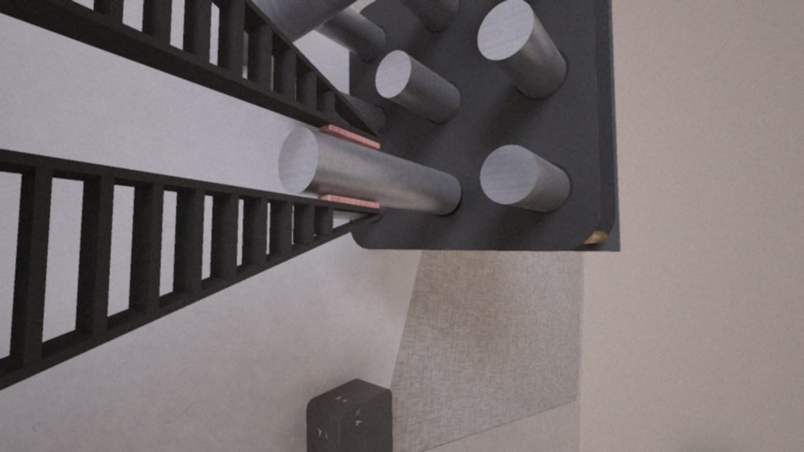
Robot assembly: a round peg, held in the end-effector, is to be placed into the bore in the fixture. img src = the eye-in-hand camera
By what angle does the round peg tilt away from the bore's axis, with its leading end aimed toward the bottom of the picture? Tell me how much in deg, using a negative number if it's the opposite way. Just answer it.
+1

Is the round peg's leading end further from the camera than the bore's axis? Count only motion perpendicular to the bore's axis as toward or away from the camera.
no

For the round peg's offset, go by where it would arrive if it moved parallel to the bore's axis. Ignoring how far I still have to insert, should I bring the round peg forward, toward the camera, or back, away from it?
I should bring it back.
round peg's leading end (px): (442, 194)
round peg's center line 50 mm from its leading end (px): (361, 175)
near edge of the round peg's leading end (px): (460, 197)
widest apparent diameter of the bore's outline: 39 px
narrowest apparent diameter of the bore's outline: 33 px
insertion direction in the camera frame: [0.62, 0.03, 0.78]
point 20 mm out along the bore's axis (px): (419, 193)
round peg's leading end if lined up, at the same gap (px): (432, 195)
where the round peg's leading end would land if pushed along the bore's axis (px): (454, 196)
